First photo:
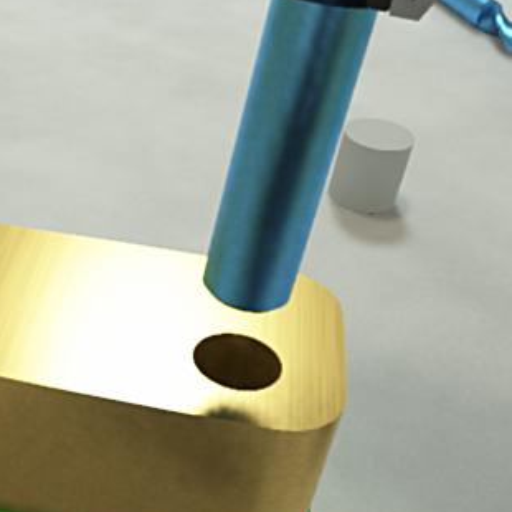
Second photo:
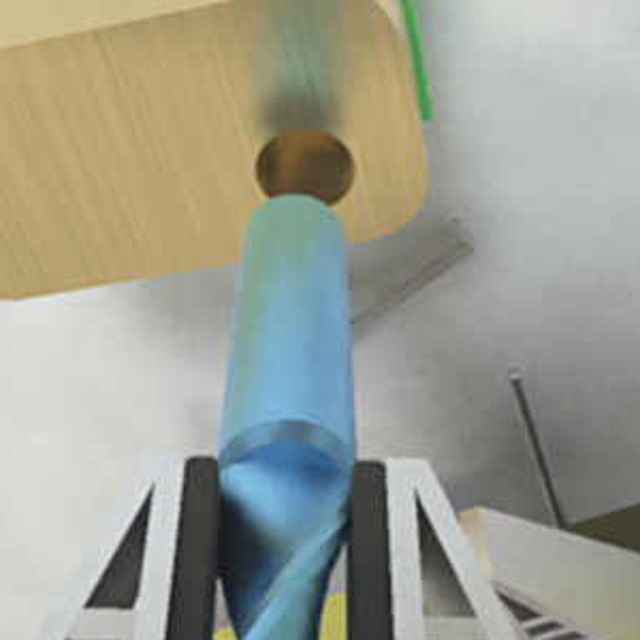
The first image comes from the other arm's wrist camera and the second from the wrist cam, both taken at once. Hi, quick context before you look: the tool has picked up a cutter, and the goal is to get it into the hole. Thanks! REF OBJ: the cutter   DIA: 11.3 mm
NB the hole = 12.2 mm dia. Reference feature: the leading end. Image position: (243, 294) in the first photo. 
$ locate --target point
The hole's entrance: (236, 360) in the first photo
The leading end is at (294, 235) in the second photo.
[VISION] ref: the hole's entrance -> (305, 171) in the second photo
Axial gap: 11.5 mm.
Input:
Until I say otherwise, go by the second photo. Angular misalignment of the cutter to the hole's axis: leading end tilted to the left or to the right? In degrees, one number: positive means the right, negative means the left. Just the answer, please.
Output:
-1
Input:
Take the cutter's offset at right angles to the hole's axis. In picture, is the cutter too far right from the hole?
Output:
No
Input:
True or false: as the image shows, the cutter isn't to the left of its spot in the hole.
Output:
False
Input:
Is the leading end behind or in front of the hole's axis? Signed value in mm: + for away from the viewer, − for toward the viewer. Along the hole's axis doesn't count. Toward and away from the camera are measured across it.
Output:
0.8
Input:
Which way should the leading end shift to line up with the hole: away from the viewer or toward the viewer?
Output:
toward
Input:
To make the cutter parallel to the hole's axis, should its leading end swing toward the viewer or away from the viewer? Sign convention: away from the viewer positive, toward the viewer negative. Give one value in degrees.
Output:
-8
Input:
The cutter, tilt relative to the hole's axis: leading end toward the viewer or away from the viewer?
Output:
away
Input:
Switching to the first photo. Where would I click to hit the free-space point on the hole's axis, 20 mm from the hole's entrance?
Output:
(265, 239)
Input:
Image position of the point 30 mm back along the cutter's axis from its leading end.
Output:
(306, 67)
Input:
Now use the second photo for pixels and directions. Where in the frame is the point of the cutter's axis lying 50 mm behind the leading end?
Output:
(282, 598)
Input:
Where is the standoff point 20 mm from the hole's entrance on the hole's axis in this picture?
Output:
(300, 279)
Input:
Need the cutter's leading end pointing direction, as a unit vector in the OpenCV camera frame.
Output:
[-0.01, -0.44, 0.90]
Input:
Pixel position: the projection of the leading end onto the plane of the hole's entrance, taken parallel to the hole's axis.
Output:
(297, 176)
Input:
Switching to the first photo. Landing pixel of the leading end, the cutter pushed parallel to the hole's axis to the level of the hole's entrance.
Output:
(228, 361)
